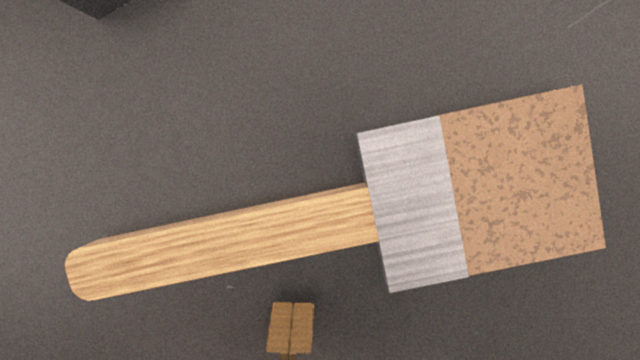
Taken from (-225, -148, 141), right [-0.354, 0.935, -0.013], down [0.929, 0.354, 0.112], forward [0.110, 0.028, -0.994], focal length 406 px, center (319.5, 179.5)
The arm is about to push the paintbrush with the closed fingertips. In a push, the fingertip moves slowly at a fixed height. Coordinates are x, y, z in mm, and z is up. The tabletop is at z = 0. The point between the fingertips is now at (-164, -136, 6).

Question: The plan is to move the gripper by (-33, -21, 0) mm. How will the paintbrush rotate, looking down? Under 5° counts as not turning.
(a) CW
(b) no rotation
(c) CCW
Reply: a

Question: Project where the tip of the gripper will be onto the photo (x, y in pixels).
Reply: (270, 203)
